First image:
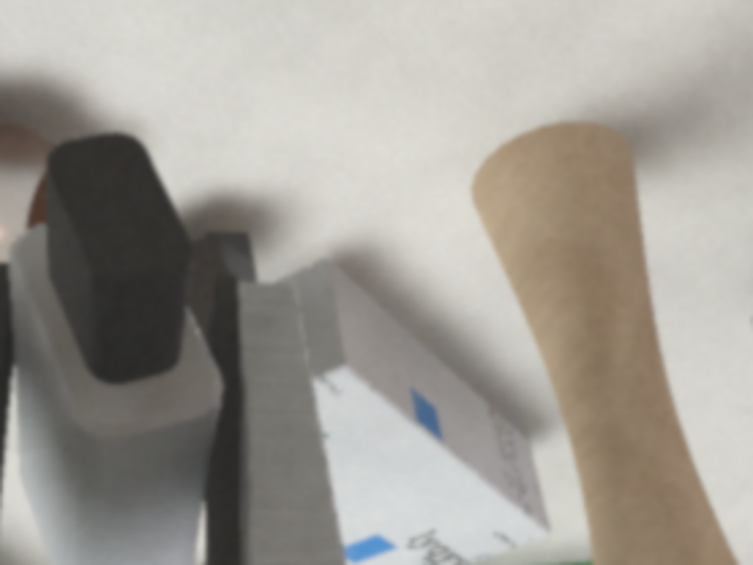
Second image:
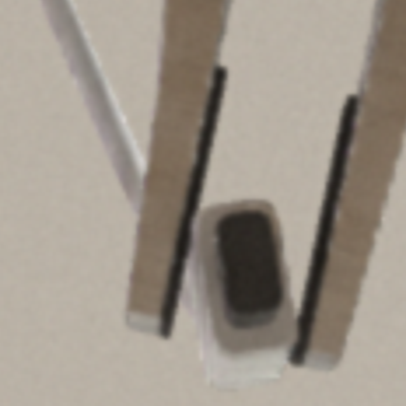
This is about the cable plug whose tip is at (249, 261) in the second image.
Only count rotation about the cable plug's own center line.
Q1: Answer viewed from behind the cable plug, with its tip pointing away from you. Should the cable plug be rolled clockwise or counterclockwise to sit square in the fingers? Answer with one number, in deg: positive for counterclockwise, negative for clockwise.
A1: +21
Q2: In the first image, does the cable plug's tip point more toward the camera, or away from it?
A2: toward
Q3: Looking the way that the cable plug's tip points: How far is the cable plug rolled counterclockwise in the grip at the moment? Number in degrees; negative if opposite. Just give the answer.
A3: -21
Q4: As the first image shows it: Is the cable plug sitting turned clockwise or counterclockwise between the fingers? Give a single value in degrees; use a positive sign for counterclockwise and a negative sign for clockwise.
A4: +21
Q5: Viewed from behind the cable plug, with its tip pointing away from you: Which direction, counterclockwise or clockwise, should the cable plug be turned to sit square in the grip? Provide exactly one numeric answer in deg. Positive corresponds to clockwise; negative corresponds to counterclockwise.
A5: -21
